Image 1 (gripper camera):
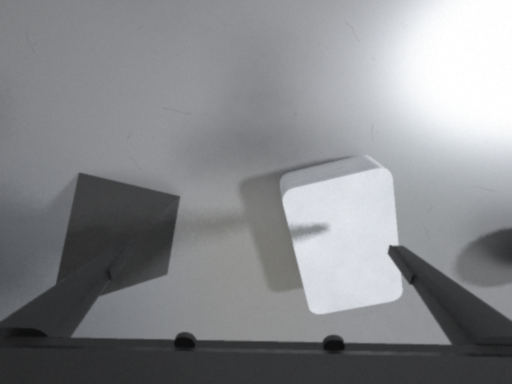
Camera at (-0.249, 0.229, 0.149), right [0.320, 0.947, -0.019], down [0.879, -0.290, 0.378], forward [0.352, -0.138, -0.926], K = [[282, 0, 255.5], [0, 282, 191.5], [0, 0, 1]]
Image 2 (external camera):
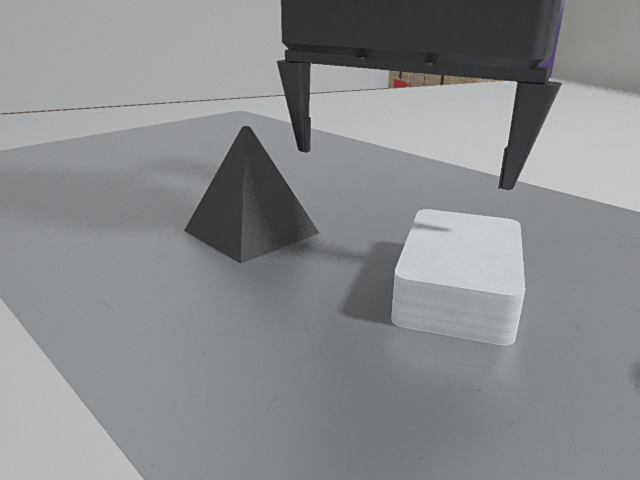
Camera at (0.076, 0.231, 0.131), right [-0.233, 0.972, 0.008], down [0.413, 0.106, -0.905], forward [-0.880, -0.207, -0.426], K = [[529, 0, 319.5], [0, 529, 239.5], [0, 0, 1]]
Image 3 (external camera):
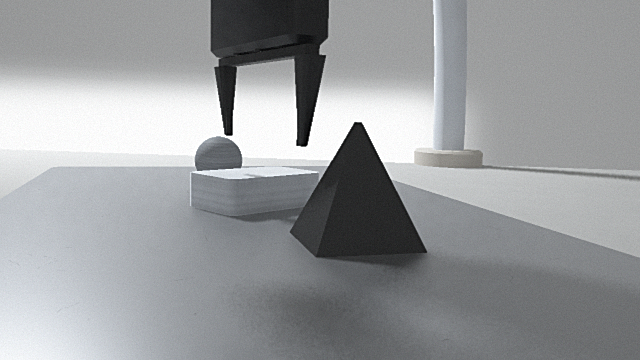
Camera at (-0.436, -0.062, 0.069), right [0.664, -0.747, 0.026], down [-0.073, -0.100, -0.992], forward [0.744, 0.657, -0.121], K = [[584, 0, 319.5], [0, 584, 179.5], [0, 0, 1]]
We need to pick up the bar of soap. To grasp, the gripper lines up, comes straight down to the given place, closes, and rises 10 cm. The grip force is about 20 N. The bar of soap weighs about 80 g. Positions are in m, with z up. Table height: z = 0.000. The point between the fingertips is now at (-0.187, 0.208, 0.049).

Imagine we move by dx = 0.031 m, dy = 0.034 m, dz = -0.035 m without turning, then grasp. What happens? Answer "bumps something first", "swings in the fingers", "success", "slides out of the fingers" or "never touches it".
success

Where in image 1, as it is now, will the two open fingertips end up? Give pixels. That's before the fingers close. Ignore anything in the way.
(240, 239) and (432, 242)

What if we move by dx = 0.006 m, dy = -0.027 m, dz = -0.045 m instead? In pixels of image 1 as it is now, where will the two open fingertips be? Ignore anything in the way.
(130, 222) and (310, 225)

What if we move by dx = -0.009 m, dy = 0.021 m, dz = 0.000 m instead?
(171, 214) and (439, 217)

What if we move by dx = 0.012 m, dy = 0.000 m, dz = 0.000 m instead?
(147, 268) and (392, 272)

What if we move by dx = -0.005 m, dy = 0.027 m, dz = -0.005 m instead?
(190, 213) and (447, 216)

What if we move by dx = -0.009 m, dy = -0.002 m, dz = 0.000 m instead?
(118, 229) and (378, 232)

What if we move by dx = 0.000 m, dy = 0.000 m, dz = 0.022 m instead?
(107, 280) and (414, 285)

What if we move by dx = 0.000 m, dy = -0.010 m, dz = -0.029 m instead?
(141, 219) and (345, 222)

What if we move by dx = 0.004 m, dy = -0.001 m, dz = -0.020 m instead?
(152, 230) and (370, 233)
